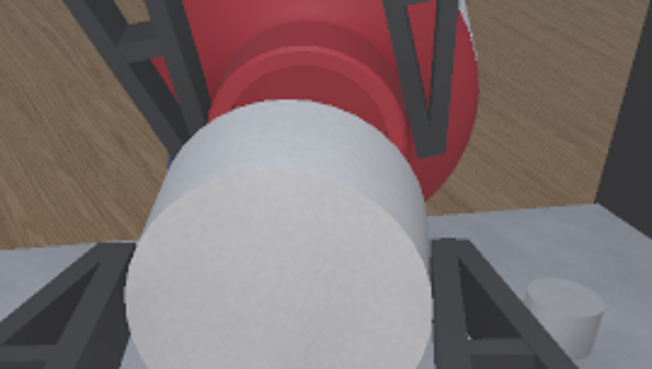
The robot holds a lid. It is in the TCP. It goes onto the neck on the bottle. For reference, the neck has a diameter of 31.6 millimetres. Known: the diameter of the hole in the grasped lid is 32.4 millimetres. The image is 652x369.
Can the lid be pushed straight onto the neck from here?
Yes. It's lined up and straight, so slide it straight on.
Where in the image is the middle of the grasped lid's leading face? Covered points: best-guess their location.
(293, 226)
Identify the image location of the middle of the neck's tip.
(306, 145)
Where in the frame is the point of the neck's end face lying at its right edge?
(401, 161)
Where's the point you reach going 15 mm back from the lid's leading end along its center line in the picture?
(285, 278)
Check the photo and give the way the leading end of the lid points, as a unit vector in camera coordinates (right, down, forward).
[-0.02, -0.48, 0.88]
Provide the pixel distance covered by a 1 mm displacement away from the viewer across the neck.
5.9
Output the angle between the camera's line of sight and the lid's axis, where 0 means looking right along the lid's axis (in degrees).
26
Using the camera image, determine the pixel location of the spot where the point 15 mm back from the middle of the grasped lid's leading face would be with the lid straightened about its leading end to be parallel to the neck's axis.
(285, 278)
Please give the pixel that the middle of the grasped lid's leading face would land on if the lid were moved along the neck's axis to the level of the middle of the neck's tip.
(306, 145)
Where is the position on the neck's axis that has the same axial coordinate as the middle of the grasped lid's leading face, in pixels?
(293, 226)
